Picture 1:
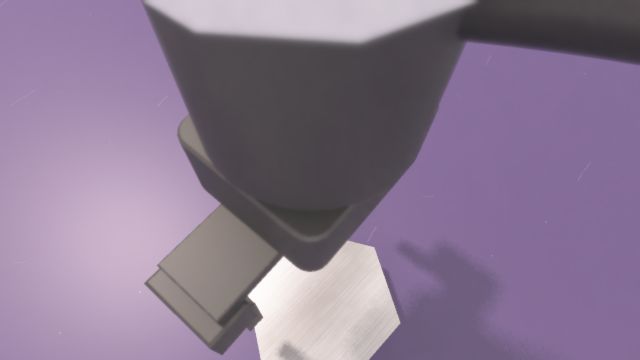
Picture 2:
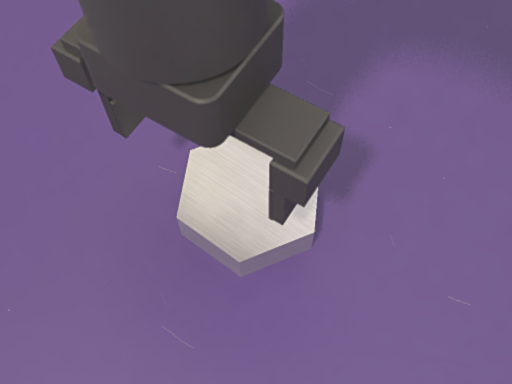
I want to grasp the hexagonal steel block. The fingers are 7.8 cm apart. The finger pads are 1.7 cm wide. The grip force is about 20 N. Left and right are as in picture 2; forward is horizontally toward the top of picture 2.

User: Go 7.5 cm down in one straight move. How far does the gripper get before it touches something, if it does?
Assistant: About 4.1 cm
